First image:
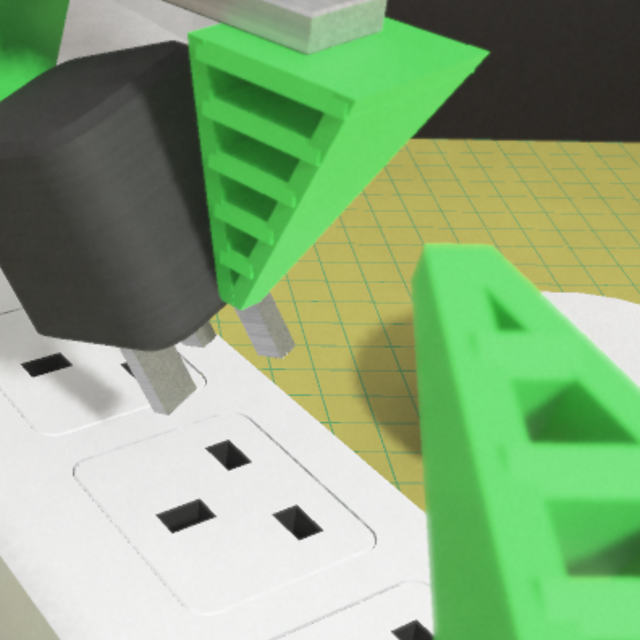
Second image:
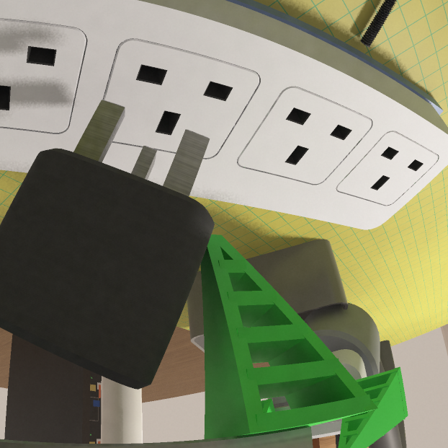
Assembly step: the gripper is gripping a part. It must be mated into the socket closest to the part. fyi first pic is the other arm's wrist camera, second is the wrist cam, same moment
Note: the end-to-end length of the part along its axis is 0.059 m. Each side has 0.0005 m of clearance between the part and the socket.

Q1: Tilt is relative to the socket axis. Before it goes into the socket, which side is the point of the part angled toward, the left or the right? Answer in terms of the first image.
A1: It's angled toward the right.

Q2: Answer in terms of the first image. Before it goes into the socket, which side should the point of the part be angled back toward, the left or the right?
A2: It should be angled back toward the left.

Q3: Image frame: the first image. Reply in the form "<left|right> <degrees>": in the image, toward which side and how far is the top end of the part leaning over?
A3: left 29

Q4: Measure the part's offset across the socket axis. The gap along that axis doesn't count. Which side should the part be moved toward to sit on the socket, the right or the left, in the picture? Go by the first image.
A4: right

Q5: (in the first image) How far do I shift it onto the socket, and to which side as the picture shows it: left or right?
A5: 5 mm to the right

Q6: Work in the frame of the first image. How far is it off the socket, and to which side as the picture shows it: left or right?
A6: 5 mm to the left

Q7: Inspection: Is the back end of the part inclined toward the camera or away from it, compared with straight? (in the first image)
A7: The back end is inclined 4° away from the camera.

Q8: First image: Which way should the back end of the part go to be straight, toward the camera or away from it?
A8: Toward the camera, by 4°.

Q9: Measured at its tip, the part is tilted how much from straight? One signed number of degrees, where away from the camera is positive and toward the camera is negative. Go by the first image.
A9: -4°

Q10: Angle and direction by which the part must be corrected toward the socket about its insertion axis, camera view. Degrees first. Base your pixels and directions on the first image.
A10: 11° clockwise

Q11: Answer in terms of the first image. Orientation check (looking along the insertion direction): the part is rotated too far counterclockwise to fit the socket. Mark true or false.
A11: True

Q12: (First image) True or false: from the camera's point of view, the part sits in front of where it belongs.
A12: False

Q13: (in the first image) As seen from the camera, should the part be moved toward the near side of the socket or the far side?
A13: near
